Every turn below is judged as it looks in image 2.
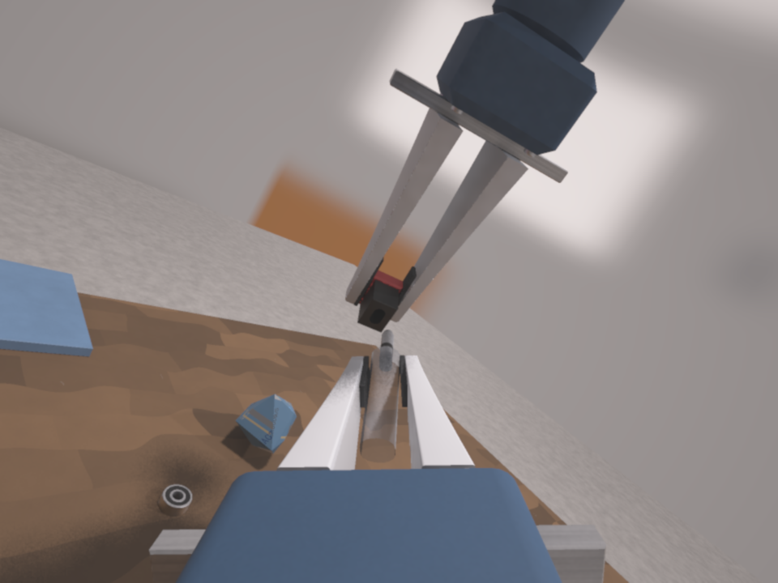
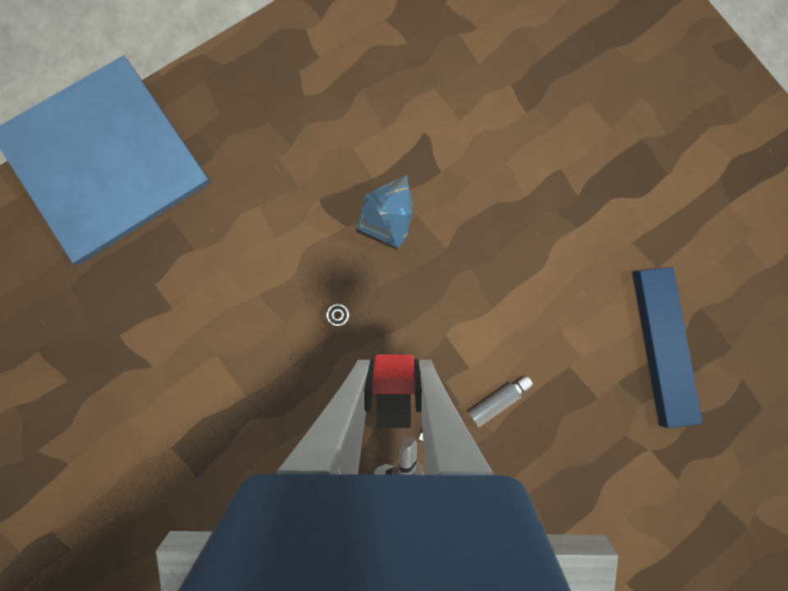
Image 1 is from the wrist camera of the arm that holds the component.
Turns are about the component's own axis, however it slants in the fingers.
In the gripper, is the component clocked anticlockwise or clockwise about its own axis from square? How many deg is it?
0 degrees
